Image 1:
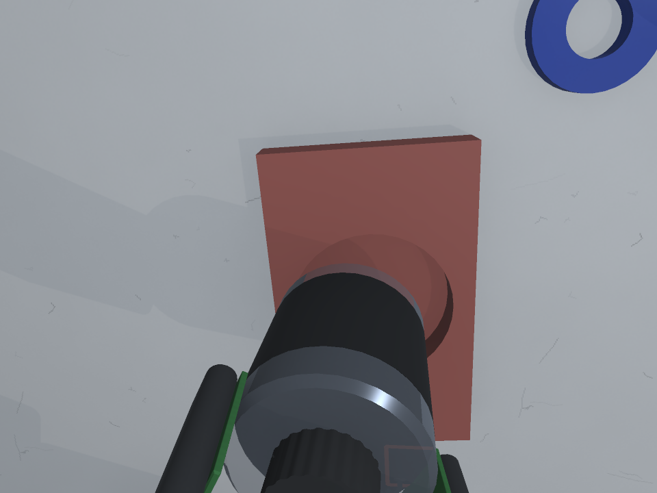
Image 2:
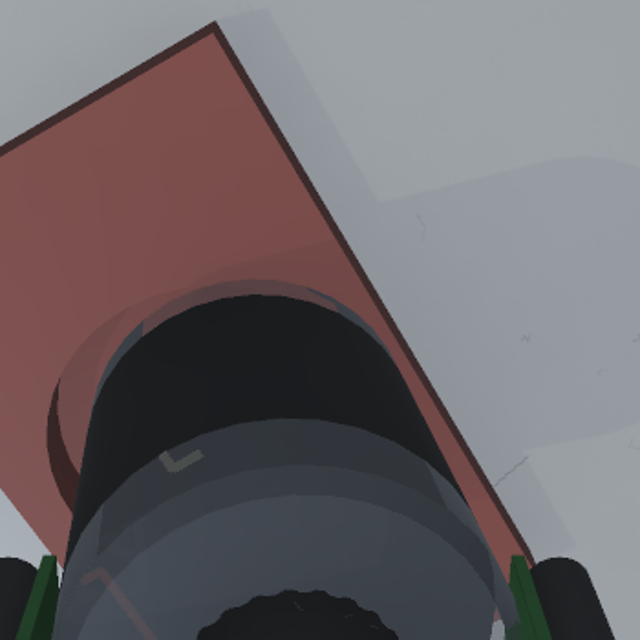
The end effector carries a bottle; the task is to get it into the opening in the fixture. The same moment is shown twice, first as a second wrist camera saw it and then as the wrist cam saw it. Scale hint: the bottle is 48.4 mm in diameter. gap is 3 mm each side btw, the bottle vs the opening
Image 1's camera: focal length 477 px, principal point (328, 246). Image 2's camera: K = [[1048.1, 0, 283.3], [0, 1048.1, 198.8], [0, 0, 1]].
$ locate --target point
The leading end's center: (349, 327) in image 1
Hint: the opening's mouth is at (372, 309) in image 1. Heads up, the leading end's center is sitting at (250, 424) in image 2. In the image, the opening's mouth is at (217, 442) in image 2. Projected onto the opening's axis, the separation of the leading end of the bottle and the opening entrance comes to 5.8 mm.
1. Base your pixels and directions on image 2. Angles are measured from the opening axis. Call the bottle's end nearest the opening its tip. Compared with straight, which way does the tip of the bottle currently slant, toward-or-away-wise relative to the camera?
Away from the camera
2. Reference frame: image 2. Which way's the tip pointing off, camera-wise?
Away from the camera.
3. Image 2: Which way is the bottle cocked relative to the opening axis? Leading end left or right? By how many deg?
Left, 4°
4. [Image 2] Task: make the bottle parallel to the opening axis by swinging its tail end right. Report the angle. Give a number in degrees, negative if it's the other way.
-4
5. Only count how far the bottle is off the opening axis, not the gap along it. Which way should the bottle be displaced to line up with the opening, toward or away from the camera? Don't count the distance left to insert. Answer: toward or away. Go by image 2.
away
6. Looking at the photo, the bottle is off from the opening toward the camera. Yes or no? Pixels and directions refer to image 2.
Yes
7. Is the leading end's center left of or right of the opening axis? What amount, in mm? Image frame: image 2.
Right, 5.1 mm
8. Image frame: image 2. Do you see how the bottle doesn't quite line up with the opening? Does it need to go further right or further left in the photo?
It needs to go further left.
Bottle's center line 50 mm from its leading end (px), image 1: (330, 439)
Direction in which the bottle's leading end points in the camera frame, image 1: [0.13, -0.37, 0.92]
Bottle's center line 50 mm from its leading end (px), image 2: (282, 634)
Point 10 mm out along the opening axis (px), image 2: (215, 477)
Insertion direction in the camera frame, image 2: [-0.03, -0.31, 0.95]
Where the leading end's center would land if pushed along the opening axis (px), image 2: (250, 405)
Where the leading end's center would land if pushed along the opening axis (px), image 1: (349, 318)
